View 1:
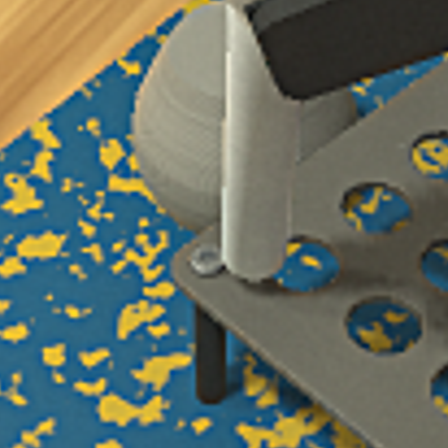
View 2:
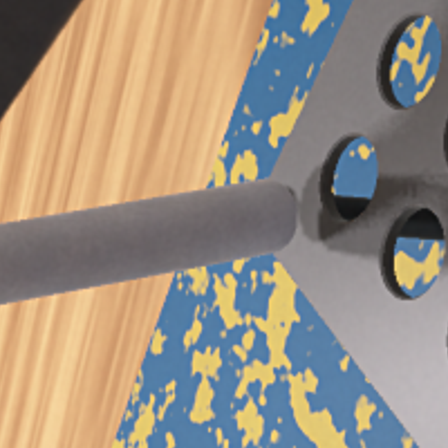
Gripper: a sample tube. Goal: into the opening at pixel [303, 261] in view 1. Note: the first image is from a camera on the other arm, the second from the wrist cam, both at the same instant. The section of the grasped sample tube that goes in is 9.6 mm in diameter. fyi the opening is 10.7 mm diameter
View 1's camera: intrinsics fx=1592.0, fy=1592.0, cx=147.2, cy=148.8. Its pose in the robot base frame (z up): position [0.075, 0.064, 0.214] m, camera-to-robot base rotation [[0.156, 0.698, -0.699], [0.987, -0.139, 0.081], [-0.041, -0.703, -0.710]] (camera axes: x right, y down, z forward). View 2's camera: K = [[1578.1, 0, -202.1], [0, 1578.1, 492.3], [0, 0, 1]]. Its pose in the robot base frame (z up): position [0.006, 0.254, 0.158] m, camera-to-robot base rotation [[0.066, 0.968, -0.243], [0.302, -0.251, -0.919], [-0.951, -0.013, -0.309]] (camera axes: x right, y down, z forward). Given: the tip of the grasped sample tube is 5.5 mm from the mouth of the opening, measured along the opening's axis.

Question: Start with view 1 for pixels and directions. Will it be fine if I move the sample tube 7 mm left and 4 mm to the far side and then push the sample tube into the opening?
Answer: No. That move goes the wrong way. Tilt the sample tube's rear end 12.7° to the far side, pivoting on its leading end. Shift the sample tube 7 mm right and 4 mm to the far side. Then push it straight in.
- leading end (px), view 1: [253, 253]
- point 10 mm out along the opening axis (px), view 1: [305, 216]
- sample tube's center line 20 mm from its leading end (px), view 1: [258, 183]
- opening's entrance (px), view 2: [347, 178]
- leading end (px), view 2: [275, 214]
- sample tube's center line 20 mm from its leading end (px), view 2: [143, 238]
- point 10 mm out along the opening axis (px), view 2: [279, 172]
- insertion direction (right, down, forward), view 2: [0.95, 0.01, 0.31]
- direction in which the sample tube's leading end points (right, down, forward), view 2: [0.92, -0.21, 0.34]
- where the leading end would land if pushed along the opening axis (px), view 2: [311, 217]
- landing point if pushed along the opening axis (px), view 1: [253, 278]
